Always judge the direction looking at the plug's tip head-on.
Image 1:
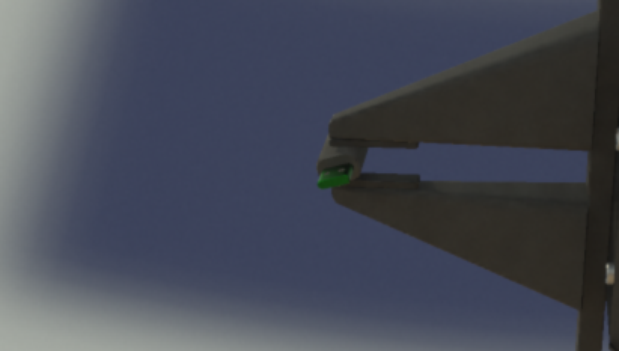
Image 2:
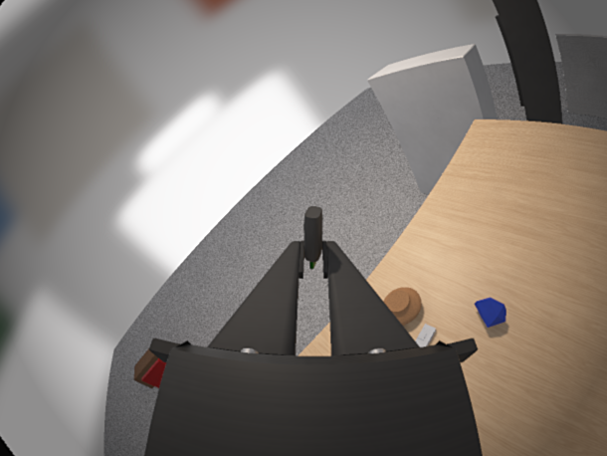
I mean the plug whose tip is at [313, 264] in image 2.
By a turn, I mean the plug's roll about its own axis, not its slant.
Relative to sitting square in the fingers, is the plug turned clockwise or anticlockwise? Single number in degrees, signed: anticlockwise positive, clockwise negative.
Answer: +16
